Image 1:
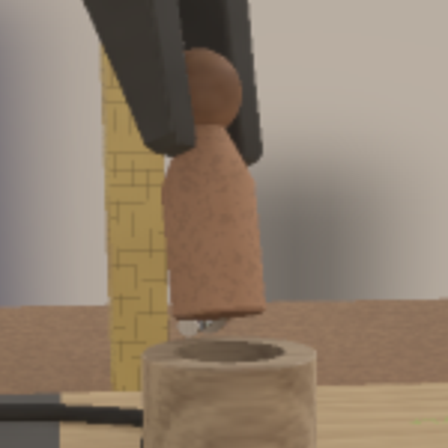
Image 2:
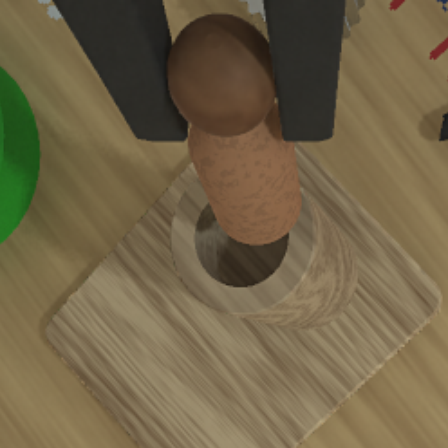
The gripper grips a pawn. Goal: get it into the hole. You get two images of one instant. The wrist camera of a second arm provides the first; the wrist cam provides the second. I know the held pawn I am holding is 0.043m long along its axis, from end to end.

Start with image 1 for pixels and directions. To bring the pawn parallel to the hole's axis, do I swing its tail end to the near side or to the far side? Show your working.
If it were straight, the pawn would be seen about 80° from end-on
It's seen about 95° from end-on
Its tail end leans 95 - 80 = 15° to the far side, so its leading end points to the near side
Final answer: near side

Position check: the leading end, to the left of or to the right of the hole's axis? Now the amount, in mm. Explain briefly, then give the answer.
Leading end at [219, 316], hole at [229, 351]
Gap along the axis ≈ 4.7 mm
Pushed straight in, it lands at [219, 344]
Its miss has a component of 9.4 px left
Scale that way ≈ 6.22 px/mm
Offset = 9.4 / 6.22 = 1.5 mm
Final answer: 1.5 mm left

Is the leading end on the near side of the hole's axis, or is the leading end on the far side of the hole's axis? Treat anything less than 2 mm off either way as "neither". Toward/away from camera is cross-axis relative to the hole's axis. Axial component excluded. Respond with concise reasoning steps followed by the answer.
Image 1: leading end at [219, 316], hole at [229, 351]
Image 2: leading end at [257, 203], hole at [240, 237]
Let g be the gap along the axis, d the offset away from image 1's camera, and s the offset to the right in image 1
s ≈ -1.5 mm
In image 1 it looks 5.8 mm out along the axis: 0.98 g + 0.19 d = 5.8
In image 2 it looks -6.4 mm across the axis (down is positive): -0.89 d + 0.45 s = -6.4
Solving: g = 4.7 mm, d = 6.4 mm
Final answer: far side

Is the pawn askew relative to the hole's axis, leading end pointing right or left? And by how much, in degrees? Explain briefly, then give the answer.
Leading end at [219, 316]
30 mm back along its center line: [202, 130]
If it were straight, that would be at [217, 126]
The difference has a component of 14.9 px left
At about 6.32 px/mm, that's 14.9 / 6.32 = 2.4 mm
Its tail end leans asin(2.4 / 30) = 5° that way, so its leading end points right
Final answer: 5 degrees right
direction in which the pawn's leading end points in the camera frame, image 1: [0.09, 0.99, 0.05]
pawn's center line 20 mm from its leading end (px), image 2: [241, 144]
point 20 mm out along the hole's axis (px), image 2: [200, 213]
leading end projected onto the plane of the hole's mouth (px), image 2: [265, 209]
